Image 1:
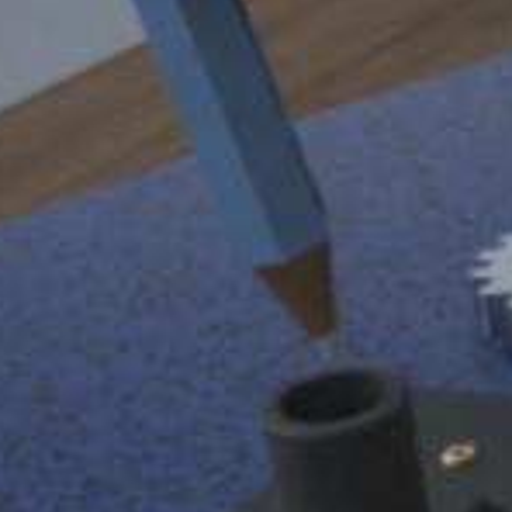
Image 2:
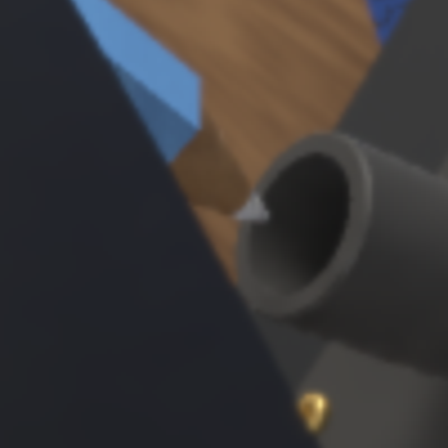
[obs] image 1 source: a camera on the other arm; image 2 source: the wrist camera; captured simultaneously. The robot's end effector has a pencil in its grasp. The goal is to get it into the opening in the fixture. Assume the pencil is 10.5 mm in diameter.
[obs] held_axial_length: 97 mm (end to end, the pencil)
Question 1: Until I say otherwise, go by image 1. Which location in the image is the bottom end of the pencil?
[335, 358]
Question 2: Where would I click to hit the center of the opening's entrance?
[333, 397]
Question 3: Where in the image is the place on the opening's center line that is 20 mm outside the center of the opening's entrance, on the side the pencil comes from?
[301, 216]
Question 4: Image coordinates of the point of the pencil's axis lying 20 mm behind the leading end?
[261, 182]
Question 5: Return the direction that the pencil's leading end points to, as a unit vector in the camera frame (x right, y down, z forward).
[0.31, 0.85, 0.43]
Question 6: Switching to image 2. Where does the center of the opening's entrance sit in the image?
[298, 223]
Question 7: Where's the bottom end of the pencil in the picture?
[262, 218]
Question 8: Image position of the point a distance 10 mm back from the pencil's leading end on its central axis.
[179, 152]
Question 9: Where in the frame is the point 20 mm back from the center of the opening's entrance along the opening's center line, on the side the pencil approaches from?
[101, 142]
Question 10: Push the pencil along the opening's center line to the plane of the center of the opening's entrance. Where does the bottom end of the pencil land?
[300, 233]
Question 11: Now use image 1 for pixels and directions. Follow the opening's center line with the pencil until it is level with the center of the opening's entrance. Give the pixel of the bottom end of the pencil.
[341, 393]
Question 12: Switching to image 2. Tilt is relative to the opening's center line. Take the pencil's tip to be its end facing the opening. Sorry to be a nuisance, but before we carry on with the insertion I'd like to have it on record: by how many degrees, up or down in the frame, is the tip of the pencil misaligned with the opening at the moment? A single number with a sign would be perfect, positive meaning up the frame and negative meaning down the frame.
-13.0°
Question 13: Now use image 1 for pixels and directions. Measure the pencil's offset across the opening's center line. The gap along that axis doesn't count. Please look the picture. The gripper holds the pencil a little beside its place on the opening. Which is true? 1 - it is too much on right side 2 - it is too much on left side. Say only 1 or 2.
1
